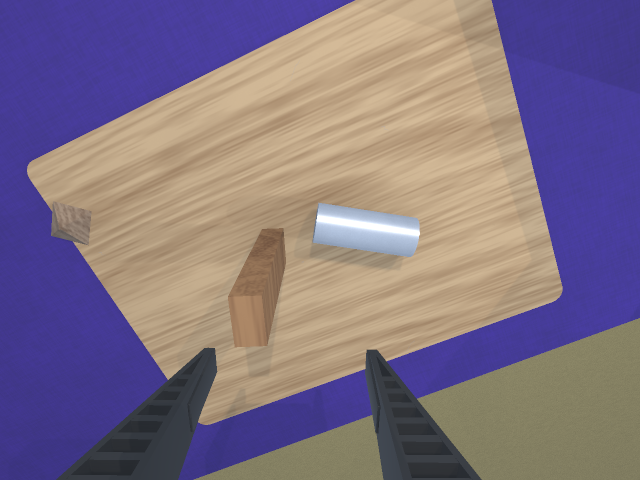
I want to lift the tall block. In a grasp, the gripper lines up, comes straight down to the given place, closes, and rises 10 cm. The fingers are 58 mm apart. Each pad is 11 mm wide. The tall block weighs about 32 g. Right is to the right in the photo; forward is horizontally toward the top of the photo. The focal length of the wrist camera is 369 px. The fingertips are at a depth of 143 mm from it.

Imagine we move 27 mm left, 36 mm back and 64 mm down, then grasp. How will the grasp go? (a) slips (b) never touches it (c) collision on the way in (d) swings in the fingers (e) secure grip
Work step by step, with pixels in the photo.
Open fingertips: (204, 342) and (303, 343)
Their height above the table: 88 mm
Way in: clear.
Between the pads: nothing. They close 8 mm to the side of it.
Answer: b
